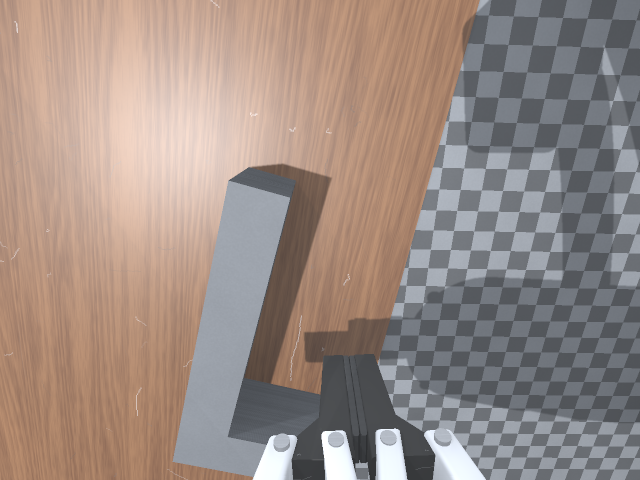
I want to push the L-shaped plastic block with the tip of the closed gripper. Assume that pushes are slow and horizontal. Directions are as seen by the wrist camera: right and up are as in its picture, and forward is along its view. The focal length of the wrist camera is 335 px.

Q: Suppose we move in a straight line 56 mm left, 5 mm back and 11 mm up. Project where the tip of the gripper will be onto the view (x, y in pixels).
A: (204, 342)

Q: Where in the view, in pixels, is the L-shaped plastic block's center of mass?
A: (246, 354)

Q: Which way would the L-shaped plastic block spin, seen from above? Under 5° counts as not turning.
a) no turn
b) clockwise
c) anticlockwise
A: c
